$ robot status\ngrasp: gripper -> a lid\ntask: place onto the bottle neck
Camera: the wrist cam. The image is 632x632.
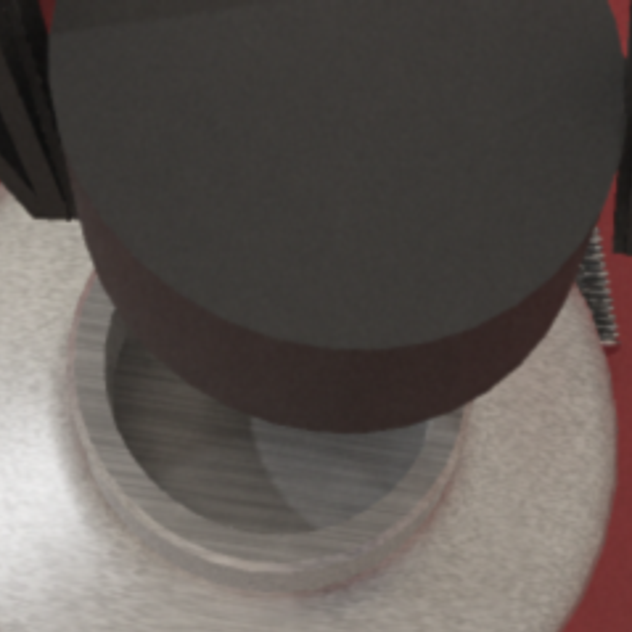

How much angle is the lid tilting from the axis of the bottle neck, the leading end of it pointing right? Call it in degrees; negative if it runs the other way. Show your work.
Leading end at (336, 190)
10 mm back along its center line: (341, 132)
If it were straight, that would be at (343, 141)
The difference has a component of 2.7 px left
At about 13.16 px/mm, that's 2.7 / 13.16 = 0.2 mm
Its rear end leans asin(0.2 / 10) = 1° that way, so its leading end points right
=> 1
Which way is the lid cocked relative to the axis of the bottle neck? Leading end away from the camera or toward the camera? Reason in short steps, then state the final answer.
If it were straight, the lid would be seen about 22° from end-on
It's seen about 26° from end-on
Its rear end leans 26 - 22 = 4° away from the camera, so its leading end points toward the camera
=> Toward
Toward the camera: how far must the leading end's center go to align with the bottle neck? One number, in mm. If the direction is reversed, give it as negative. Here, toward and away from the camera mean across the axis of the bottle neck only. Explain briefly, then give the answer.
Leading end at (336, 190), bottle neck at (274, 371)
Gap along the axis ≈ 21.2 mm
Pushed straight on, it lands at (325, 277)
Its miss has a component of 99.9 px away from the camera
Scale that way ≈ 10.48 px/mm
Offset = 99.9 / 10.48 = 9.5 mm
=> 9.5
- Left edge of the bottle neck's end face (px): (75, 344)
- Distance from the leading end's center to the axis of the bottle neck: 10.3 mm
